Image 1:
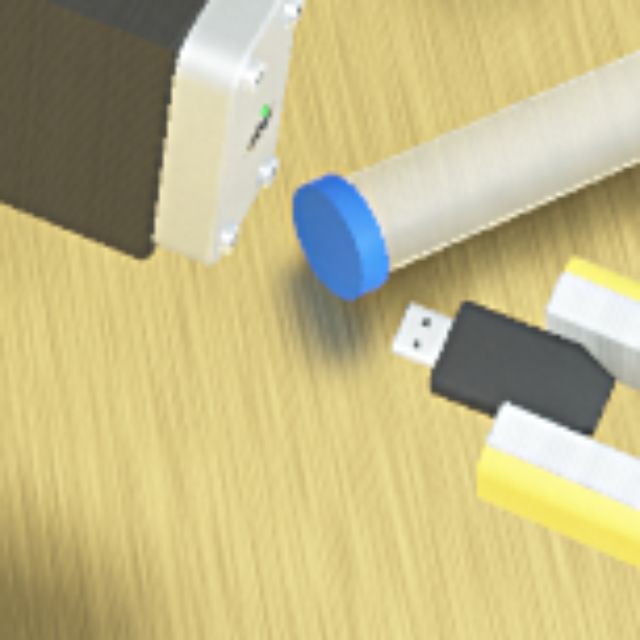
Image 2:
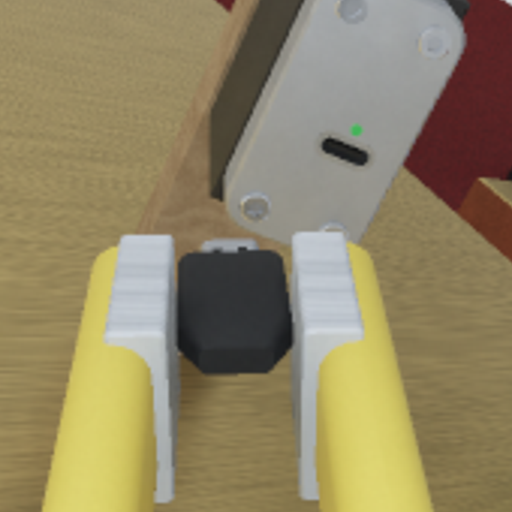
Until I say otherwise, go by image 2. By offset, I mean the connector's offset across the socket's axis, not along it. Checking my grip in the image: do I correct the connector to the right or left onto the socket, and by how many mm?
Right, 20.0 mm

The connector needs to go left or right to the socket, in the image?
Right

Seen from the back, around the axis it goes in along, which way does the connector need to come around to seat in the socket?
Clockwise

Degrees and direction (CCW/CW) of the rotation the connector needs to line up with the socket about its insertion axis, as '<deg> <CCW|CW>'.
24 CW
